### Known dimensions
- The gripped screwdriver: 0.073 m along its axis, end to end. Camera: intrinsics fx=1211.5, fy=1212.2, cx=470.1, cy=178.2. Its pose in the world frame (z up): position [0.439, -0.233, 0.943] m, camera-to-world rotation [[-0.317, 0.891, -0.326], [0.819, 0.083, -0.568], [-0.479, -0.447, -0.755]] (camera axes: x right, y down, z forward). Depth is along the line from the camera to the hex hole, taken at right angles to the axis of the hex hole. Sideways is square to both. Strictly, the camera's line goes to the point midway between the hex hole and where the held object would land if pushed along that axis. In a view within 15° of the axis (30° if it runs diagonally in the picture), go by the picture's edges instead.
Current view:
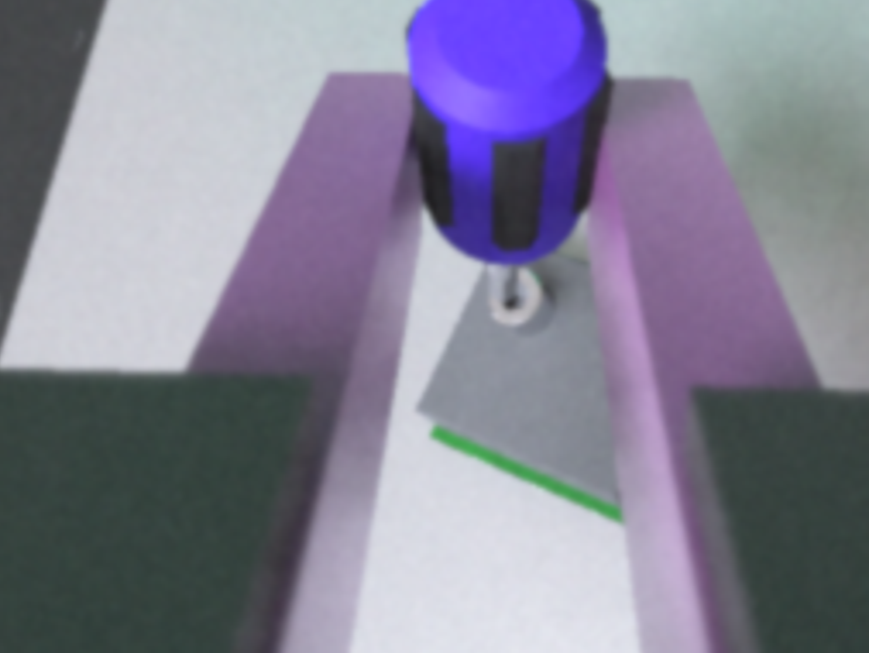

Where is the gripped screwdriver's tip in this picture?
(503, 288)
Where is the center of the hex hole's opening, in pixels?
(514, 295)
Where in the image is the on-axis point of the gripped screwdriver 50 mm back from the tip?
(506, 136)
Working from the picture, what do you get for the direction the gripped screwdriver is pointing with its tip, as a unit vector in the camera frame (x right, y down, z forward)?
[0.02, 0.45, 0.89]
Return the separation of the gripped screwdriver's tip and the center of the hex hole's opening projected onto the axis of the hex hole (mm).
18 mm
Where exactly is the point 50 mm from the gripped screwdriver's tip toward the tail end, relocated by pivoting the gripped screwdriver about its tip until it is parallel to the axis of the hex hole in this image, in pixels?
(348, 147)
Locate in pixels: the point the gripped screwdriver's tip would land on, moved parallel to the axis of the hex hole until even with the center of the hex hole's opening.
(543, 325)
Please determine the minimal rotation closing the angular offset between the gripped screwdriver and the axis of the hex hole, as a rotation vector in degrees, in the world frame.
[22, 7, -1]
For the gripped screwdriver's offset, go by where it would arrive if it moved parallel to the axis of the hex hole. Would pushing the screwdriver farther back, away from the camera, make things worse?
No
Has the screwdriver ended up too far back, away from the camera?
No
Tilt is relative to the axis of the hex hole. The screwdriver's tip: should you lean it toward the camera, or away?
toward
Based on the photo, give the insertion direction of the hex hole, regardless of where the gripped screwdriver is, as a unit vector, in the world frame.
[-0.01, -0.09, -1.00]
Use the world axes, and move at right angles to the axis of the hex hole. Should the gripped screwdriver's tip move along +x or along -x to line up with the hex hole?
-x
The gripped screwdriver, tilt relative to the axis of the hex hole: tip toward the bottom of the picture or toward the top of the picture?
Down
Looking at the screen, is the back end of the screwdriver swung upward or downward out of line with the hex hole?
upward
